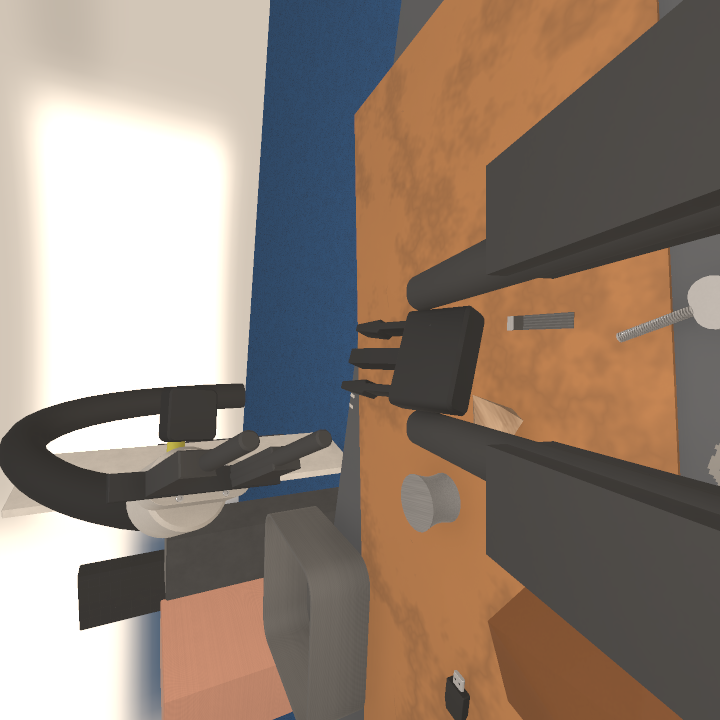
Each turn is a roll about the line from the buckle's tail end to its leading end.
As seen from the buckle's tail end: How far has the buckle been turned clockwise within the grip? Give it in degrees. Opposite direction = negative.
18.5
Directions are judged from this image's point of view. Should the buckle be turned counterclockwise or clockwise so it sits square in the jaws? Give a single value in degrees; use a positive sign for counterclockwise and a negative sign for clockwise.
18.5
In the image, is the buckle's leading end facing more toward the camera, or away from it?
away
